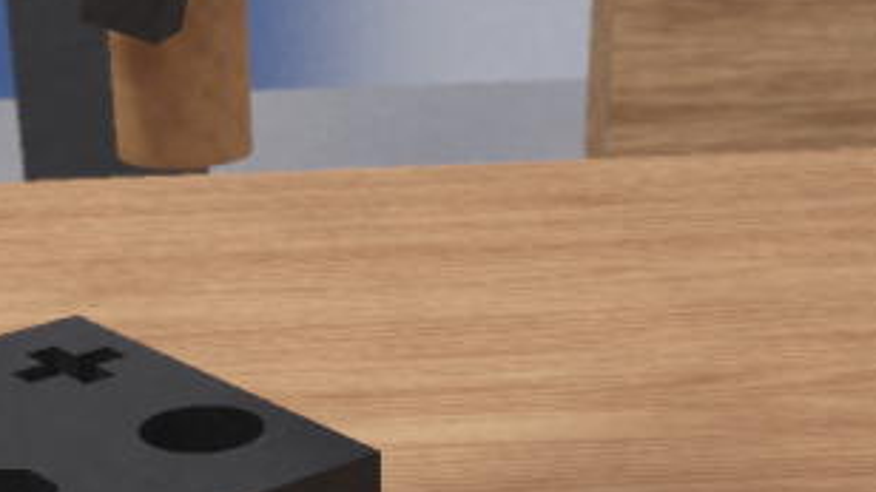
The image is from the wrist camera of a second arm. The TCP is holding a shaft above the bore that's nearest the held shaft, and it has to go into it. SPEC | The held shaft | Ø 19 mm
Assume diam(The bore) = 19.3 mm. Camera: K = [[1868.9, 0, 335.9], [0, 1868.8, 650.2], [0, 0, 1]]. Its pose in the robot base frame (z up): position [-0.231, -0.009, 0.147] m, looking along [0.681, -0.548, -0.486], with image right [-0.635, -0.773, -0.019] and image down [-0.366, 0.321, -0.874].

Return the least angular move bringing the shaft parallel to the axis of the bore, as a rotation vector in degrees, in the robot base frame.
[0, 0, 0]
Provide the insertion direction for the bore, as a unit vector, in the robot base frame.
[0.00, 0.00, -1.00]
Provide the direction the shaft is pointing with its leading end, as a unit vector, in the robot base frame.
[0.00, 0.00, -1.00]
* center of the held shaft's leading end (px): (185, 151)
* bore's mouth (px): (201, 428)
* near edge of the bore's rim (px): (203, 453)
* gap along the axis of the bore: 41.9 mm
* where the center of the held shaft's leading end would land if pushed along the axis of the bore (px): (201, 428)
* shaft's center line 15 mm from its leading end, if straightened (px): (179, 41)
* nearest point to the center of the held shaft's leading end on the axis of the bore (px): (185, 151)
